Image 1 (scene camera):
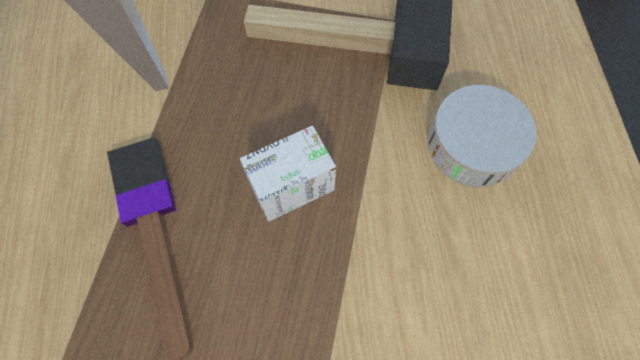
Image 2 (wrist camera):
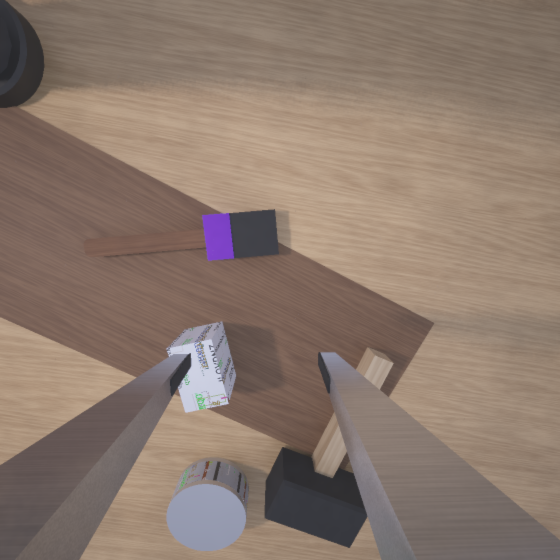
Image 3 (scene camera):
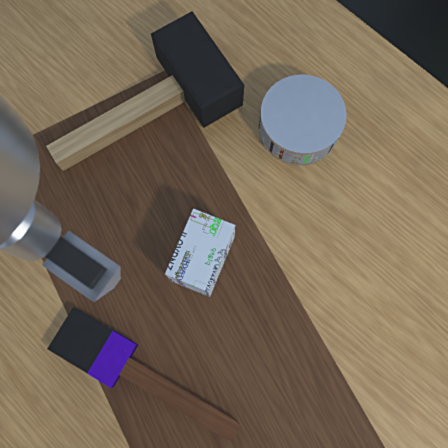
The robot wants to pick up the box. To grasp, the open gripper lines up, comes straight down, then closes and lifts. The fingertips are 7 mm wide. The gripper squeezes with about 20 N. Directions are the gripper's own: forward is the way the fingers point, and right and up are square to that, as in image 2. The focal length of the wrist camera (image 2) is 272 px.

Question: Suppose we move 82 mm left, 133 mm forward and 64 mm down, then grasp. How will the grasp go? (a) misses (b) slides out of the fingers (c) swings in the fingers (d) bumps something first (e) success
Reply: d

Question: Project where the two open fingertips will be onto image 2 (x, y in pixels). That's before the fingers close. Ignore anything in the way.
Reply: (153, 361) and (217, 360)

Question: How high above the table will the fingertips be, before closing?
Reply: 18 mm

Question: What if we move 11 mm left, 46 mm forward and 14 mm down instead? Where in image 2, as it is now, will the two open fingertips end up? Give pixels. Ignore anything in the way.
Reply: (195, 348) and (290, 347)

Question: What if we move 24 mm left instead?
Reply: (144, 360) and (272, 358)

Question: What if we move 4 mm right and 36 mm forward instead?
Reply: (214, 334) and (315, 333)

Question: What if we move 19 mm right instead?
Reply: (227, 359) and (353, 357)

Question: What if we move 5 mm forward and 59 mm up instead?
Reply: (188, 244) and (319, 244)

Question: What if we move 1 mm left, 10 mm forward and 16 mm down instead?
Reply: (196, 378) and (313, 377)

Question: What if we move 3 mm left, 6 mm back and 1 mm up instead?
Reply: (180, 363) and (313, 361)

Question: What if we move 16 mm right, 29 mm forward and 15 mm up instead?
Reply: (230, 315) and (336, 314)
